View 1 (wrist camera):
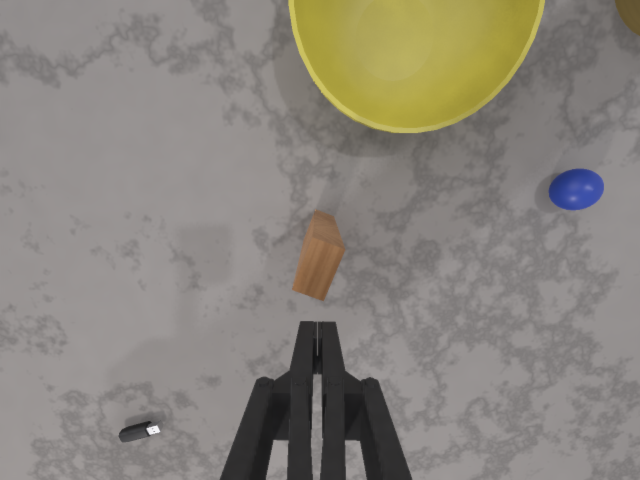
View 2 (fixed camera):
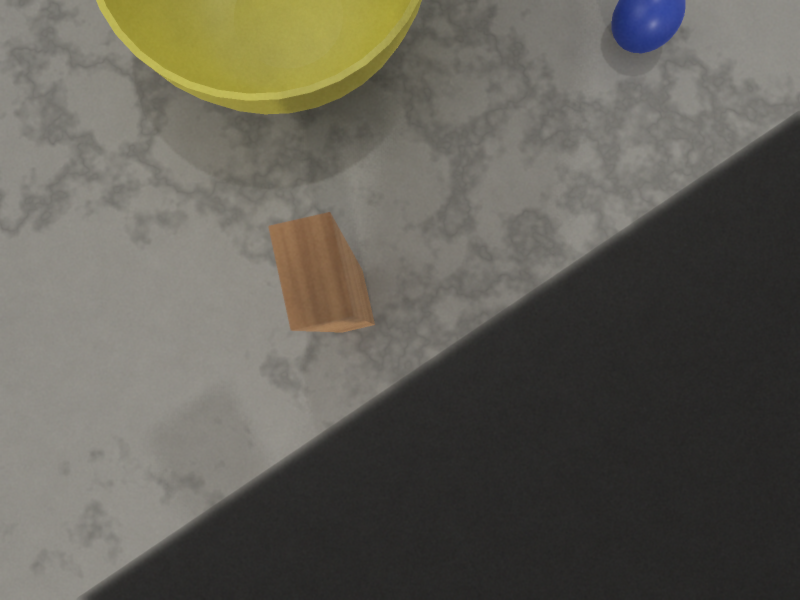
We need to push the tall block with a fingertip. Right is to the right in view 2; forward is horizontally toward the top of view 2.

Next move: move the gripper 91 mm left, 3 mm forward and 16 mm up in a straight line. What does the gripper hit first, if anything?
Nothing
